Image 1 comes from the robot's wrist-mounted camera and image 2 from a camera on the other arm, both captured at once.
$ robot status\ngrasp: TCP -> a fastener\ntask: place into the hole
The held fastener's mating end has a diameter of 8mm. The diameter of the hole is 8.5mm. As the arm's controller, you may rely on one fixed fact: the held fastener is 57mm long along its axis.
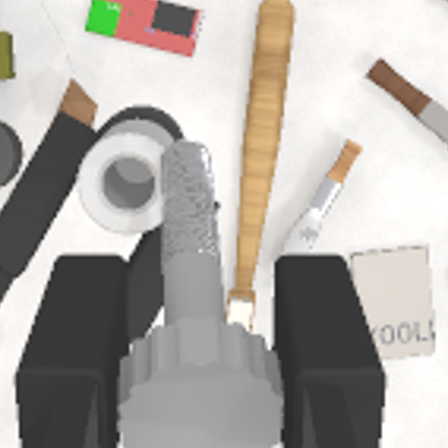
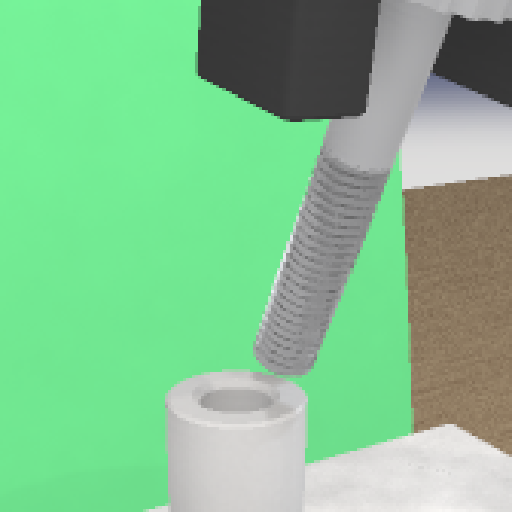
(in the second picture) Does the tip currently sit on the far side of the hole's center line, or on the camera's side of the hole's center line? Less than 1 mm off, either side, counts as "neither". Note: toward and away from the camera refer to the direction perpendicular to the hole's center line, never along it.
Far side
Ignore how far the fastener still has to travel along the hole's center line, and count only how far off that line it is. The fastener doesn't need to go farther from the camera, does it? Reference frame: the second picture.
No, it doesn't.
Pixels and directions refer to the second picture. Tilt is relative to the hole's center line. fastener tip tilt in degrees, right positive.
-14
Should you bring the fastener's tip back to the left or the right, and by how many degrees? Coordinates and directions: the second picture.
The right, 14°
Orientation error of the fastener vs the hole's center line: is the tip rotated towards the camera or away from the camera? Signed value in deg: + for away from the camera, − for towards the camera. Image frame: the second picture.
21
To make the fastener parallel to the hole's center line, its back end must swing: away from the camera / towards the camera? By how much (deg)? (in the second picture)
Away, 21°
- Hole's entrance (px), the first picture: (128, 184)
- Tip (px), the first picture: (185, 159)
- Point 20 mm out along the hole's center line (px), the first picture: (120, 202)
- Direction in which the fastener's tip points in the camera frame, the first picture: [-0.05, -0.52, 0.85]
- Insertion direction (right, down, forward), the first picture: [-0.03, -0.11, 0.99]
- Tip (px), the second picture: (283, 356)
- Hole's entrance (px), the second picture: (236, 395)
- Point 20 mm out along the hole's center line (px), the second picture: (236, 224)
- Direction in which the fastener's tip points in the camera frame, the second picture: [-0.24, 0.65, 0.72]
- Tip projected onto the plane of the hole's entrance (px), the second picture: (283, 368)
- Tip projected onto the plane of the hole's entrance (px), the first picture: (185, 158)
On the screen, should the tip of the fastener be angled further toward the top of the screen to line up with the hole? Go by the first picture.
No
